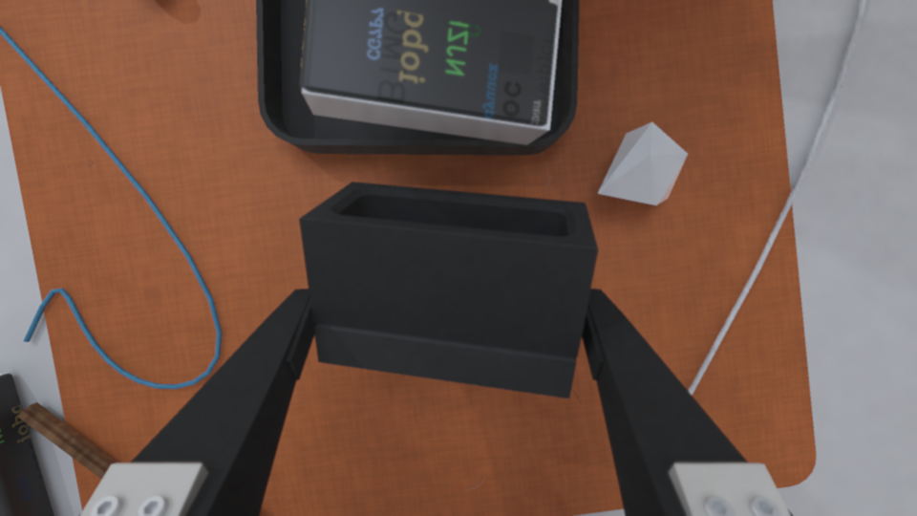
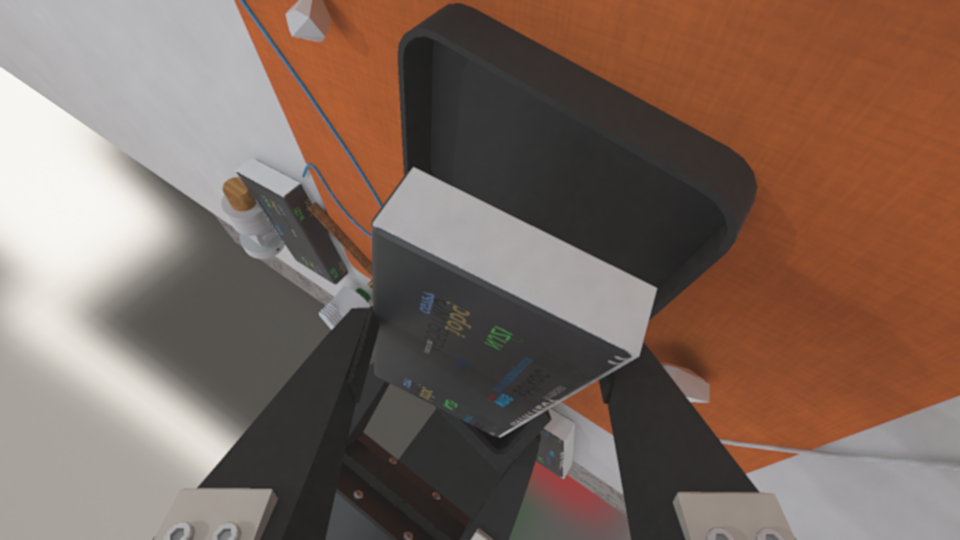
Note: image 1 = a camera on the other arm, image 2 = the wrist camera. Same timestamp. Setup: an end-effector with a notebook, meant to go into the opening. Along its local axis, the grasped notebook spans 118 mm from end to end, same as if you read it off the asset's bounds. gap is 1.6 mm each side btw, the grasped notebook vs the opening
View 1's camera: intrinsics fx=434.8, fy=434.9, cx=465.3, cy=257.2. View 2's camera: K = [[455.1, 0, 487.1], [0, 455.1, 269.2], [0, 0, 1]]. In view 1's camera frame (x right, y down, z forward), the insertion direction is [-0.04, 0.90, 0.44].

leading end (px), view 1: [426, 121]
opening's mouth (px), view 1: [454, 209]
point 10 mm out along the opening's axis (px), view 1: [456, 174]
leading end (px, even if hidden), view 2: [445, 386]
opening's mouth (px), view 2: [468, 388]
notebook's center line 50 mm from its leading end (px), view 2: [464, 352]
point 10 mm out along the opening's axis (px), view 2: [466, 391]
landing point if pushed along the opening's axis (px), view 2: [453, 381]
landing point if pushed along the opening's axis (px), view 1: [426, 209]
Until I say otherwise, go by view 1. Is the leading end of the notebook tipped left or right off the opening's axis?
left
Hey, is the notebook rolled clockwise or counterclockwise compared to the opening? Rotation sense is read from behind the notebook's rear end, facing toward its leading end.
counterclockwise
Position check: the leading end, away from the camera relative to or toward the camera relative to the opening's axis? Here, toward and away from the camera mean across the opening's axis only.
toward
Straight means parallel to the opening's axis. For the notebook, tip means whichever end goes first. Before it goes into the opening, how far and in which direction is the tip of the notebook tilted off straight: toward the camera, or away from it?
25° toward the camera
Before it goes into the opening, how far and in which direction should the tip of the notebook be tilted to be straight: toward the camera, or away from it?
25° away from the camera
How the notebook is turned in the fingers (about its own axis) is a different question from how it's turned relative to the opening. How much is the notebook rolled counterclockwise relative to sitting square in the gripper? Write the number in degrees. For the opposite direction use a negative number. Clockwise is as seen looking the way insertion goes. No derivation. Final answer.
-23
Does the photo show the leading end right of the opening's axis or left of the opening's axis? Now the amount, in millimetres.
left, 8.0 mm
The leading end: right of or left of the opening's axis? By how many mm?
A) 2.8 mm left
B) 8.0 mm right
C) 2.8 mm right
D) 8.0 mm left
D
